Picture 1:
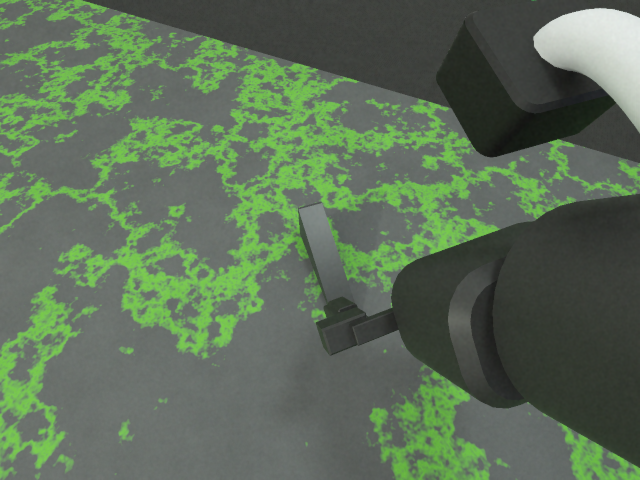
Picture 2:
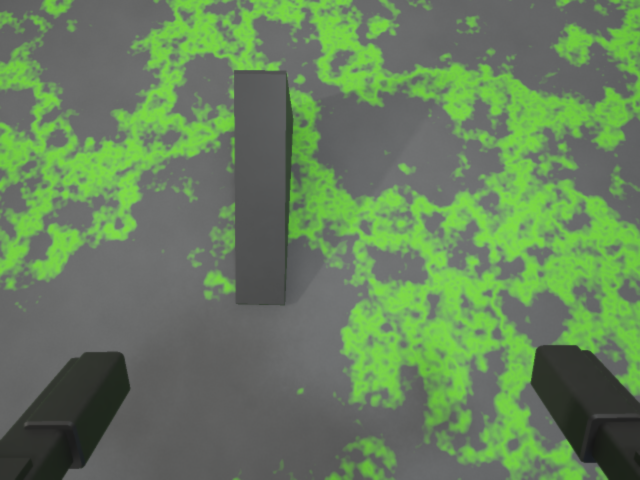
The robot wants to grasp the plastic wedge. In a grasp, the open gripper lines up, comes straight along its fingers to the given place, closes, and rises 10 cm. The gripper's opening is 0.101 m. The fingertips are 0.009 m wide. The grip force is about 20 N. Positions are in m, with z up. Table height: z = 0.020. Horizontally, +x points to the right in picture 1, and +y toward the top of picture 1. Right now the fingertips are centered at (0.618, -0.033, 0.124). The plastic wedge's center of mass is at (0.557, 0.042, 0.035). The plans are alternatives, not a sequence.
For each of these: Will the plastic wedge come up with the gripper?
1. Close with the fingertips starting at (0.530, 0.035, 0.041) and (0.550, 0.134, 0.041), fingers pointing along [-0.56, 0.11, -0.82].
No.
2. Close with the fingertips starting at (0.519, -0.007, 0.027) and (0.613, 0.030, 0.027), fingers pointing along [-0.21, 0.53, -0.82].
Yes.
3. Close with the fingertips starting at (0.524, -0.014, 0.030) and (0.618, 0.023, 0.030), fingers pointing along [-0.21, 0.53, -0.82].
Yes.
